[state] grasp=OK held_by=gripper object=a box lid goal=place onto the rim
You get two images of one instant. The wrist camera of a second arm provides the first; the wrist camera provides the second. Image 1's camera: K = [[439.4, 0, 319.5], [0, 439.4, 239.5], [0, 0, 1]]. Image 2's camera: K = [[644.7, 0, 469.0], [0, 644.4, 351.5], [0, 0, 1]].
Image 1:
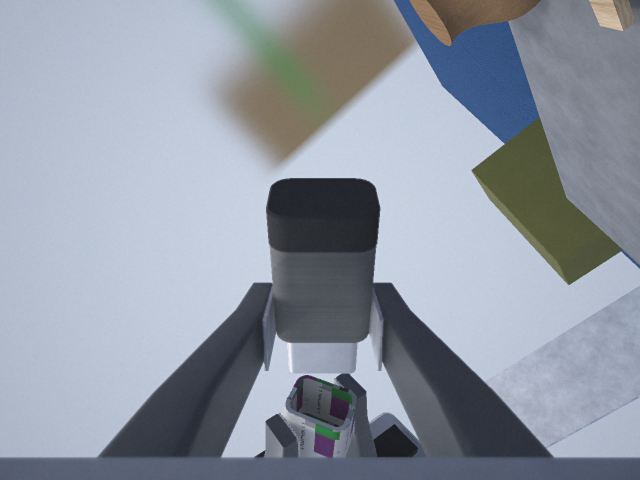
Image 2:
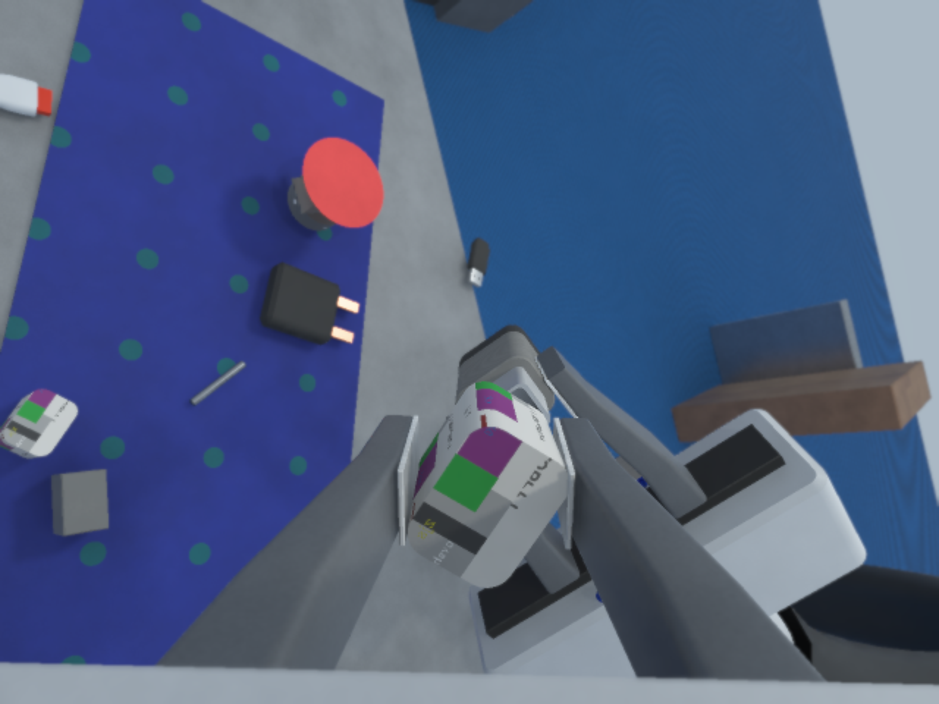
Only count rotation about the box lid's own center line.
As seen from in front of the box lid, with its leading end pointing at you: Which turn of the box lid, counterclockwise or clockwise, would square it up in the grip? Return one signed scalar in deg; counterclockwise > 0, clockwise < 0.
-32
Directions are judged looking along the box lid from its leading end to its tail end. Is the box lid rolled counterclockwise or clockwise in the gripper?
Counterclockwise
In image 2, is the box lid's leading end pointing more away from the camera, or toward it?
Away
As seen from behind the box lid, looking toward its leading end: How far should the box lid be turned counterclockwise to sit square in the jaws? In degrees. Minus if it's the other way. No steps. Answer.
+32
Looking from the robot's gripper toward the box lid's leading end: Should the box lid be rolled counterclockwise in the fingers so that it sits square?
Yes
